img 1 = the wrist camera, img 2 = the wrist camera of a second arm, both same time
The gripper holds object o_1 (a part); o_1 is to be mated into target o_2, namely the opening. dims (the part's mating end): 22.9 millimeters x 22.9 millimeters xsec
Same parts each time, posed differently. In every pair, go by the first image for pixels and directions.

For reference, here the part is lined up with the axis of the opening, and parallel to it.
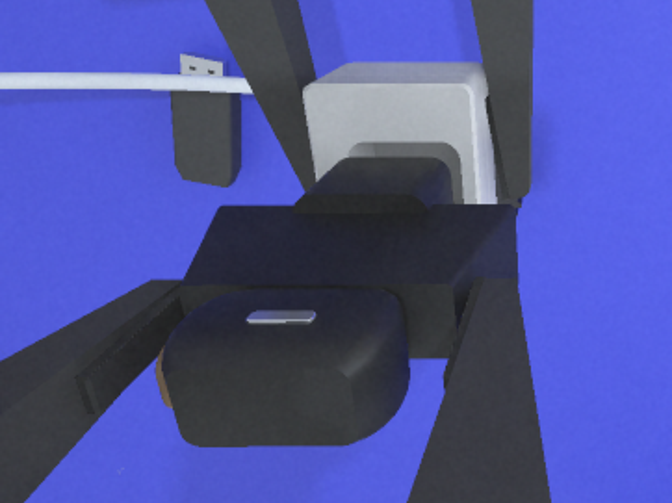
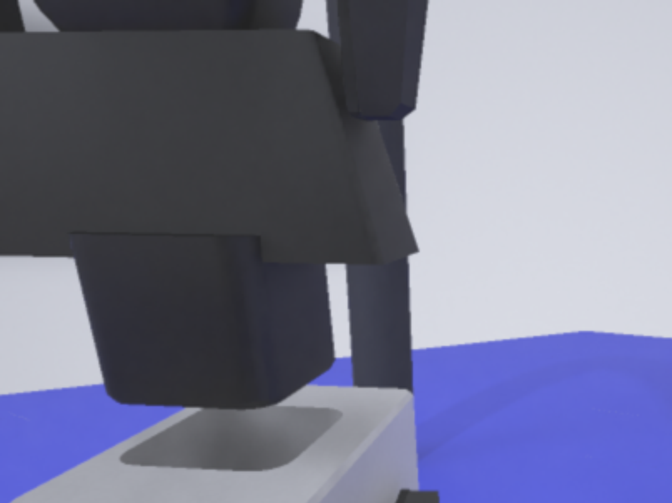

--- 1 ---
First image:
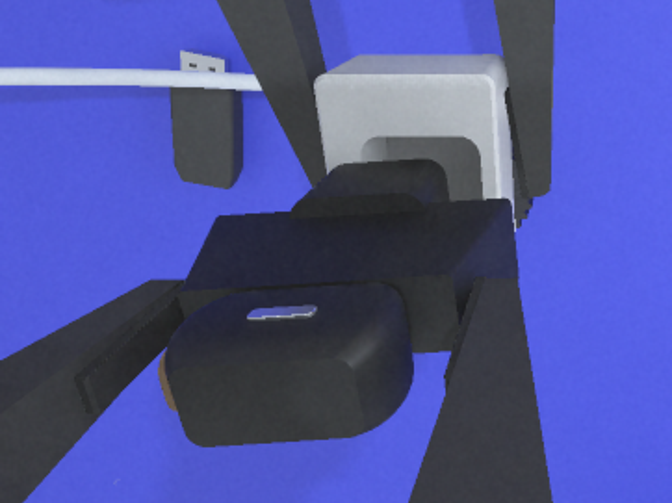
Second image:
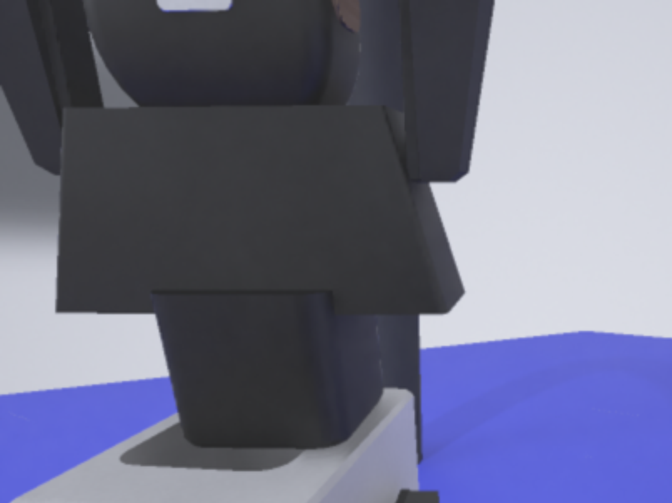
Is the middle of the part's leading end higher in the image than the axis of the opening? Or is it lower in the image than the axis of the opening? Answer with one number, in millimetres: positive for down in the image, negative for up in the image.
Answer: 4

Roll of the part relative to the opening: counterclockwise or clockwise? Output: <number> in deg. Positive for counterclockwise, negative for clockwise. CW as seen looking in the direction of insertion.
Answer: 3

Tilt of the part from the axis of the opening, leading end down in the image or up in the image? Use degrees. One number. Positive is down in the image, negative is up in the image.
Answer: 1

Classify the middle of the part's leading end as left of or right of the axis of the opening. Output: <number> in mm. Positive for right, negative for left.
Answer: -6

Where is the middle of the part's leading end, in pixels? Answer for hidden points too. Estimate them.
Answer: (395, 213)

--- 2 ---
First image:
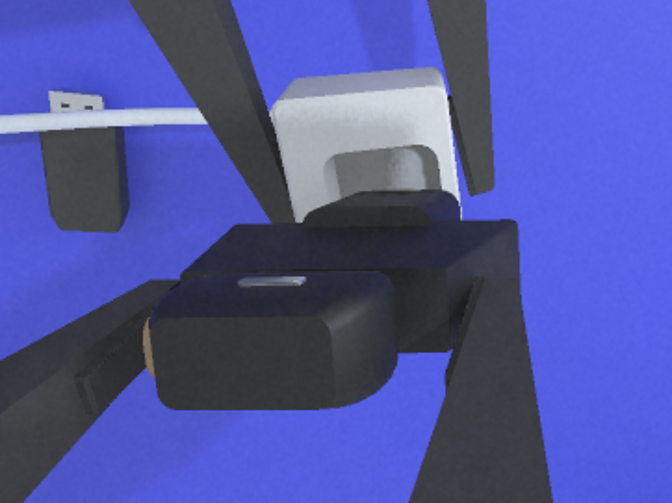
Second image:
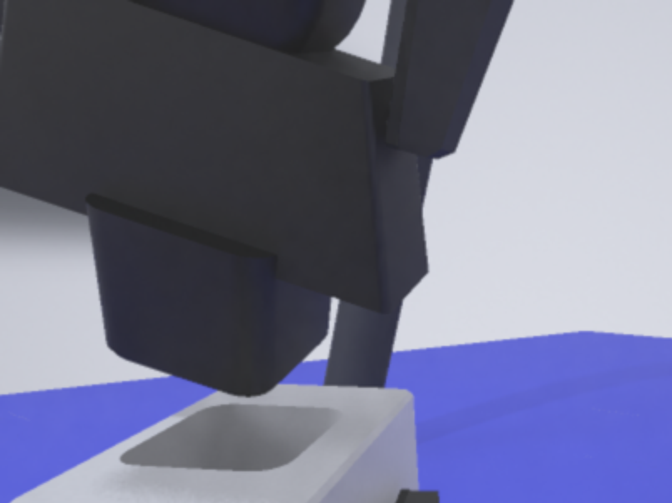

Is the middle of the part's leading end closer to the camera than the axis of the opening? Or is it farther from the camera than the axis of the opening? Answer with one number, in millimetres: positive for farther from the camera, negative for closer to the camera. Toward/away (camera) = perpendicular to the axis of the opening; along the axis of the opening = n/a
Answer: 5

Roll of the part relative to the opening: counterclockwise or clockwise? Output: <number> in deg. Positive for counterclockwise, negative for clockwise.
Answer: -2

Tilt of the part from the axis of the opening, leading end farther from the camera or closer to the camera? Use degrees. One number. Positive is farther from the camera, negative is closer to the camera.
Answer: 11

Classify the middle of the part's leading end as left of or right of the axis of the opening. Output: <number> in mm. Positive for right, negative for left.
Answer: 4

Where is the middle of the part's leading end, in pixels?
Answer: (407, 245)
